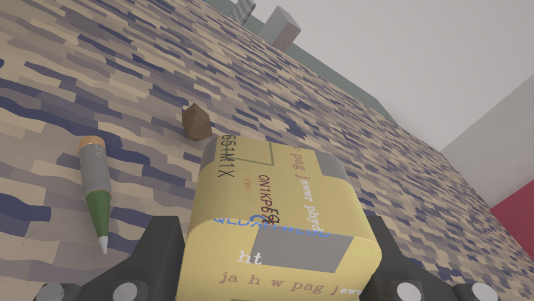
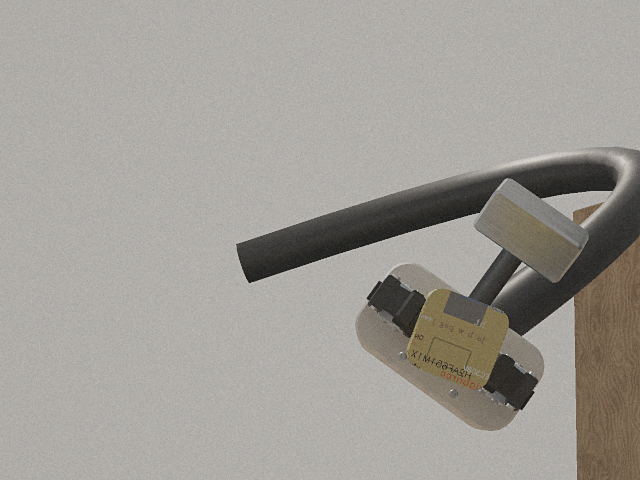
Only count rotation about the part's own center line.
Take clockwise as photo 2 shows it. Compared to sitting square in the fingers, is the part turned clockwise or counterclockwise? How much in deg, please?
counterclockwise, 14°
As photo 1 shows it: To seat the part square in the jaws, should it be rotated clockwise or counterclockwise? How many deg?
counterclockwise, 14°
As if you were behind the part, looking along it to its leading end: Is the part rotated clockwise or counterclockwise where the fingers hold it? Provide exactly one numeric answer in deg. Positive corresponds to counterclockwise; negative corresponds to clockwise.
-14
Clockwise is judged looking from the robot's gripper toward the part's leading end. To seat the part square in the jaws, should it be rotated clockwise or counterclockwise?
counterclockwise
